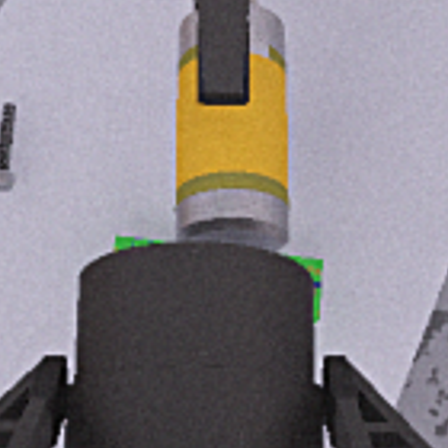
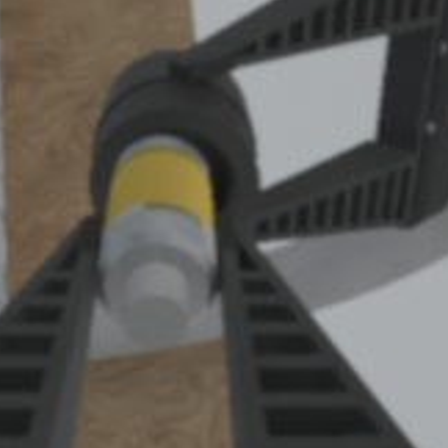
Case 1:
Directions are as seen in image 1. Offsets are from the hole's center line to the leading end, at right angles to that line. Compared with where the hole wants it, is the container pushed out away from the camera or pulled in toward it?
Pushed out
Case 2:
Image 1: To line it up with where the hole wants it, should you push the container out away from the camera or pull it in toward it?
Pull in
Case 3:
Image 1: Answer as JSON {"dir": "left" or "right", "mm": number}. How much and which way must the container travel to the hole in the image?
{"dir": "left", "mm": 8}
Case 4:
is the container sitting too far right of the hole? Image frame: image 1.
yes
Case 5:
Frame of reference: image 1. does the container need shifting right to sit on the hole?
no
